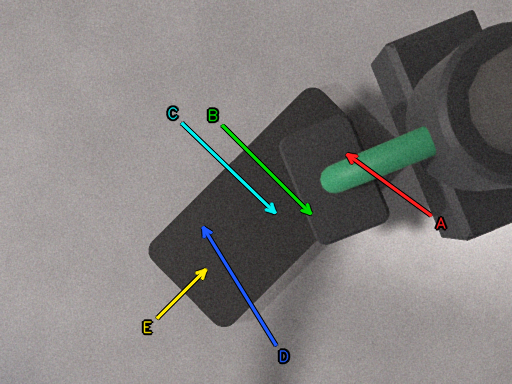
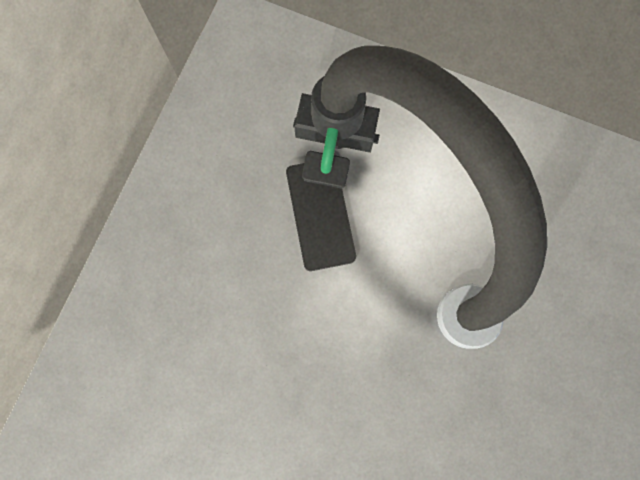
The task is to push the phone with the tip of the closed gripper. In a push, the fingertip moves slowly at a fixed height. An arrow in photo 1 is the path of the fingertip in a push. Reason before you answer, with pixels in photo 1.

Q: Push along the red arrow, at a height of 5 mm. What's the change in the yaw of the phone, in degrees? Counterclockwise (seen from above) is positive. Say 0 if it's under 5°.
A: Center of mass: [268, 206]
Path: [430, 215] to [347, 154]
Looking along the push, its line passes 60 mm right of the center of mass.
Pushing on the right turns it counterclockwise.
Answer: 17
